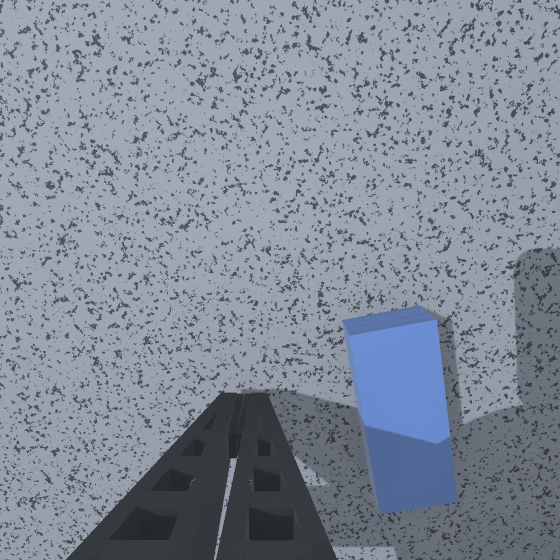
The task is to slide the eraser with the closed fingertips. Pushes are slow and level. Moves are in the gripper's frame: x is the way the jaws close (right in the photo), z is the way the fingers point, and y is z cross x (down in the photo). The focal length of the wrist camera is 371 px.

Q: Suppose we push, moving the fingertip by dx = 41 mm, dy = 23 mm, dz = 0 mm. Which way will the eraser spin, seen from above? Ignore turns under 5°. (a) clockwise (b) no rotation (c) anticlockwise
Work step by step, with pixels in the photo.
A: The push goes from [244, 404] to [398, 482].
In the photo, it goes mostly right.
The center of mass is at [399, 410].
The push's line passes below the center of mass.
Pushing right, below the center of mass, turns it counterclockwise.
Answer: c
